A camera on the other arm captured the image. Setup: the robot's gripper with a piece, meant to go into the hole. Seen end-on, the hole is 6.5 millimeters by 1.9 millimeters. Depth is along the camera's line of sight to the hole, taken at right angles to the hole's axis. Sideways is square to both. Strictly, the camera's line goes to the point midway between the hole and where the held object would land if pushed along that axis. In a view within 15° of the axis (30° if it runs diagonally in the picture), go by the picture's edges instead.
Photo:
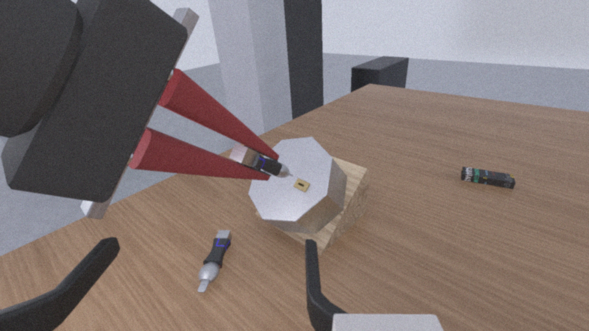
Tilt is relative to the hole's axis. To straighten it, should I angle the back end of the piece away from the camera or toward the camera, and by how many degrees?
Away from the camera, 7 degrees
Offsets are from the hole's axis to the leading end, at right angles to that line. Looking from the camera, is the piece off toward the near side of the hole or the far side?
Near side
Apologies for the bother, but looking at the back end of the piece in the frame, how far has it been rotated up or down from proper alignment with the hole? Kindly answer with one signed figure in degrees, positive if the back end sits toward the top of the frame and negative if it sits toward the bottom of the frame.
-10°
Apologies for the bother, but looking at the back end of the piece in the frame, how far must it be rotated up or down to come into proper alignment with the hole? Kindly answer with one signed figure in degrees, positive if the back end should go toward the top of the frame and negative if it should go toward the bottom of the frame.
+10°
